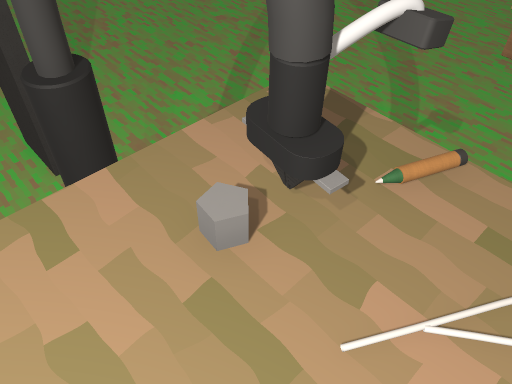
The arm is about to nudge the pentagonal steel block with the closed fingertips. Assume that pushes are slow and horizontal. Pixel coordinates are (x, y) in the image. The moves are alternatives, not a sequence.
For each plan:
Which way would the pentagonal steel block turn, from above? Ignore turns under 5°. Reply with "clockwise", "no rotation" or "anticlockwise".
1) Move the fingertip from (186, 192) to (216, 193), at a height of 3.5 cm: clockwise
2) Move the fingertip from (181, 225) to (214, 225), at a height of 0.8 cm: no rotation
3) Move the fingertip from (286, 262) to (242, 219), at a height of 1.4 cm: anticlockwise
